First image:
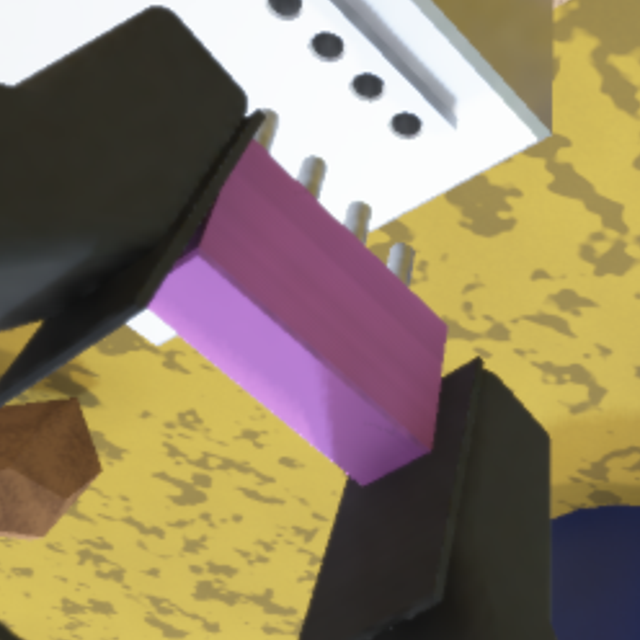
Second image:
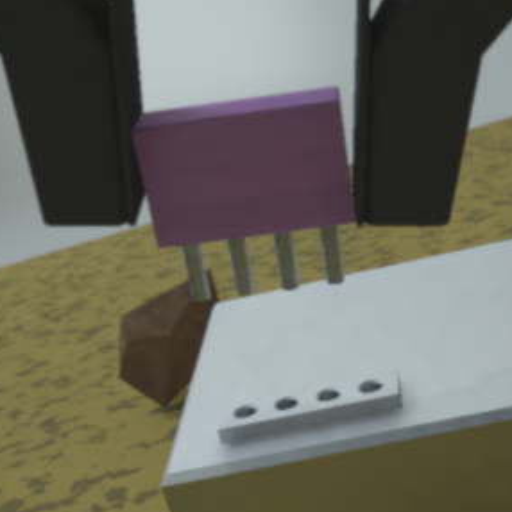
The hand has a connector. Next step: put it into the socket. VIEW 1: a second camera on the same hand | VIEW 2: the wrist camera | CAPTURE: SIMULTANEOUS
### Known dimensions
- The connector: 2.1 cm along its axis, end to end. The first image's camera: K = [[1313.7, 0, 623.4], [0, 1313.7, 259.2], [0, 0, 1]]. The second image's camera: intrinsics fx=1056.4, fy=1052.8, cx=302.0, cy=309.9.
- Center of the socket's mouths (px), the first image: [347, 67]
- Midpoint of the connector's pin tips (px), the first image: [337, 188]
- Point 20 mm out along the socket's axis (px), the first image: [316, 231]
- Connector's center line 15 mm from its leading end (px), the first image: [303, 316]
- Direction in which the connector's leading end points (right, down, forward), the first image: [-0.02, -0.62, 0.79]
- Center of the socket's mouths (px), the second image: [307, 398]
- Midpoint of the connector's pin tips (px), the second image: [268, 289]
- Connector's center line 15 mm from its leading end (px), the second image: [246, 163]
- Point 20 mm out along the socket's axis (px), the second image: [263, 243]
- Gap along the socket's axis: 15 mm
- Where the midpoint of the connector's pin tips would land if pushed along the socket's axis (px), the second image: [300, 401]
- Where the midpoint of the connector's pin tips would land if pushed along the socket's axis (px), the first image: [358, 71]

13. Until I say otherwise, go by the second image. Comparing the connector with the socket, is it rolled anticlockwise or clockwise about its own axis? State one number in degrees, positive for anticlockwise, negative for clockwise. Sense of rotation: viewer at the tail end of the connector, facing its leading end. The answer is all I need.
1.5

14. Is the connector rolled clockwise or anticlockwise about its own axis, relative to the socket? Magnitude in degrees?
1.5° anticlockwise

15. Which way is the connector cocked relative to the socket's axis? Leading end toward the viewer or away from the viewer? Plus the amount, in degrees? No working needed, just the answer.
4.0° away

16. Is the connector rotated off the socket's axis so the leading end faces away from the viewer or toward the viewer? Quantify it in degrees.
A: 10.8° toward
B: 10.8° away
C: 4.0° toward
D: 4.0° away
D

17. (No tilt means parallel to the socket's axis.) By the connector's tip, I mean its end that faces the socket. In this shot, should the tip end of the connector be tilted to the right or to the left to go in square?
It should be tilted to the right.

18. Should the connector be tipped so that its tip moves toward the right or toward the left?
Its tip should move toward the right.

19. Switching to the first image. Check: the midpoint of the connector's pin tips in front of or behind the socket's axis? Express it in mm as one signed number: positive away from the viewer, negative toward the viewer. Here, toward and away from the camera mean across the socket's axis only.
0

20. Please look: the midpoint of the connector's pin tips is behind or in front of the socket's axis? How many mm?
0 mm
